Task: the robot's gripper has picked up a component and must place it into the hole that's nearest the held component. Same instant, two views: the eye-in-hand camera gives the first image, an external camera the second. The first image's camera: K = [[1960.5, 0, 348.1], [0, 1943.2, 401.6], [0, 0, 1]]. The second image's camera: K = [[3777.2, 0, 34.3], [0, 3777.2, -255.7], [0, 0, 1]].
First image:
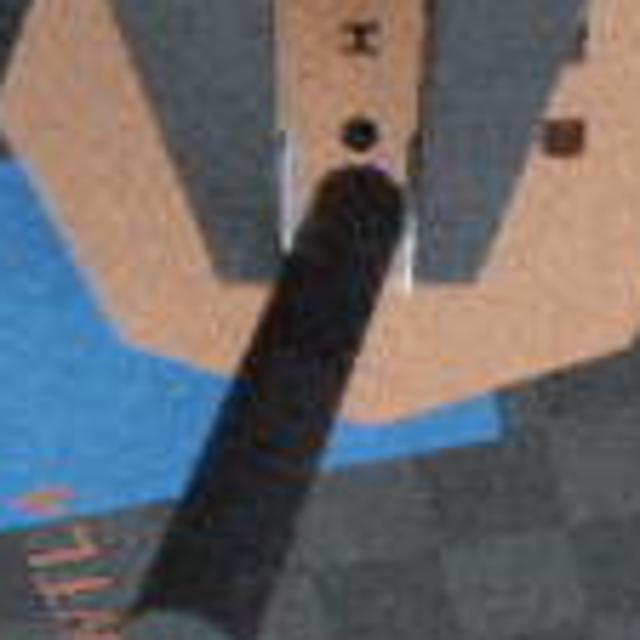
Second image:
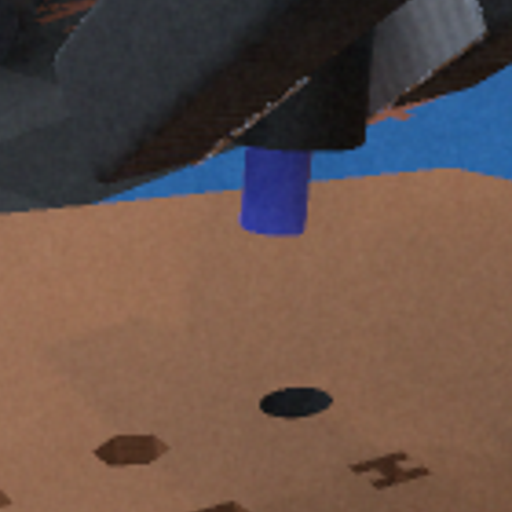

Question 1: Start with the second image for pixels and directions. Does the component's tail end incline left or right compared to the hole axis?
right
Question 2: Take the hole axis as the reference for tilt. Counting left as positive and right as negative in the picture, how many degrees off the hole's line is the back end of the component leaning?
-10°
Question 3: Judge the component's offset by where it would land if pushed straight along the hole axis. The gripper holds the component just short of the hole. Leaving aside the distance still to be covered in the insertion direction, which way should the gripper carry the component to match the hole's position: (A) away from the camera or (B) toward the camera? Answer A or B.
A
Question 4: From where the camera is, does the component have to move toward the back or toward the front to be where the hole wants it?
back
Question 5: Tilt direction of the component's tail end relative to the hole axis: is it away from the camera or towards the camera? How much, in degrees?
9 degrees away
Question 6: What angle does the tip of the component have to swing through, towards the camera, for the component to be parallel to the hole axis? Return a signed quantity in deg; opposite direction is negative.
-9
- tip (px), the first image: (373, 177)
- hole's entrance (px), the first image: (359, 135)
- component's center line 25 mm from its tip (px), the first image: (317, 316)
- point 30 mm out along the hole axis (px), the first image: (360, 280)
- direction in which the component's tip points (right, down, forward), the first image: [0.22, -0.62, 0.76]
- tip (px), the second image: (272, 228)
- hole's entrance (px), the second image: (295, 402)
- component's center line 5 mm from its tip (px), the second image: (279, 146)
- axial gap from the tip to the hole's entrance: 12.2 mm
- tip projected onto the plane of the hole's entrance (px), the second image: (288, 416)
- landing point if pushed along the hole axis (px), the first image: (371, 122)
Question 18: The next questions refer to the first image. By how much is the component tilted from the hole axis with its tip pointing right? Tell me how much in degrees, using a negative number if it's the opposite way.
13
